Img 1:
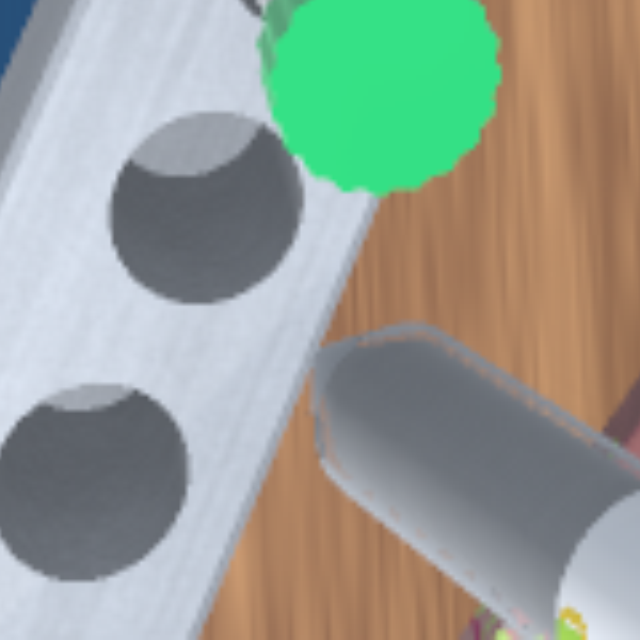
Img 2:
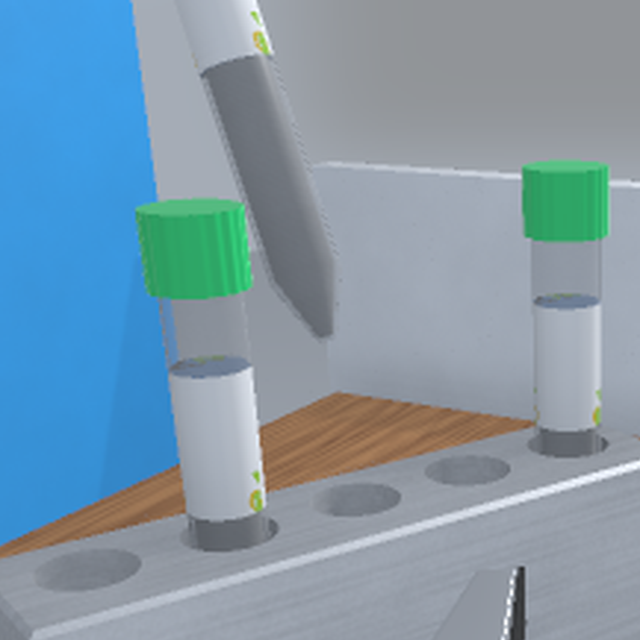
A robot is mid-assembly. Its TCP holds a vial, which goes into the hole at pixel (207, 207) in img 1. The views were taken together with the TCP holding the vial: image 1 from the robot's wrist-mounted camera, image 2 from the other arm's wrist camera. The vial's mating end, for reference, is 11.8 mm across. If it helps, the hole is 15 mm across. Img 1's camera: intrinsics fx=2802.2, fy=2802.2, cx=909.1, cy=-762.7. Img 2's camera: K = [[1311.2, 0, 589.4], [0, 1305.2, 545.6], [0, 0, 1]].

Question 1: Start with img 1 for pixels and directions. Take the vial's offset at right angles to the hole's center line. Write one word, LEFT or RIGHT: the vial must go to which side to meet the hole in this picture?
LEFT
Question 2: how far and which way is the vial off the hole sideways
6.1 mm right
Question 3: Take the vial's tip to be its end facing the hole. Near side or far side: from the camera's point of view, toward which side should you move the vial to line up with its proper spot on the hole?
Near side
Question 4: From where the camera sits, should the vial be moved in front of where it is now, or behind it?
in front
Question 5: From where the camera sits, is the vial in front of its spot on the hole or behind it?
behind
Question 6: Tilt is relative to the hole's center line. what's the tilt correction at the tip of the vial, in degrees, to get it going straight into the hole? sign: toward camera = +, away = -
-6.6°
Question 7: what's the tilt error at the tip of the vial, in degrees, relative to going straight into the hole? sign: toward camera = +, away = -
+6.6°
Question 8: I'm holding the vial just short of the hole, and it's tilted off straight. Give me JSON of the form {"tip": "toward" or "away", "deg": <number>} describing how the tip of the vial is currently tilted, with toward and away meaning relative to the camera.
{"tip": "toward", "deg": 6.6}
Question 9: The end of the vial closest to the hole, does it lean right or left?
It leans left.
